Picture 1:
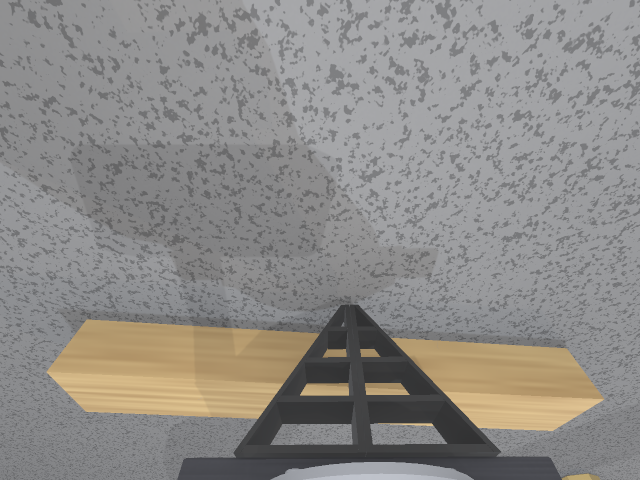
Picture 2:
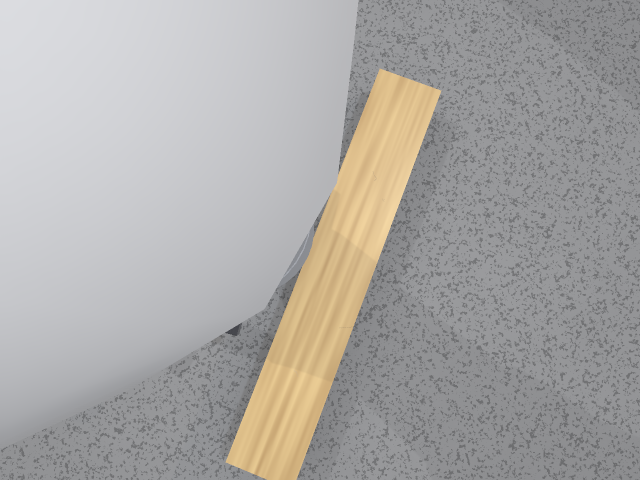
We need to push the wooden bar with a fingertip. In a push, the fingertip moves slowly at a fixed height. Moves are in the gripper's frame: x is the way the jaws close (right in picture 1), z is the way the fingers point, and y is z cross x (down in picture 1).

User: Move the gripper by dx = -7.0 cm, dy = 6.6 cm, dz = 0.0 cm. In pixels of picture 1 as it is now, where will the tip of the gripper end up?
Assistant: (216, 389)

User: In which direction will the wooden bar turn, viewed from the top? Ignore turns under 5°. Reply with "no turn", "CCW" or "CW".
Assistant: CCW
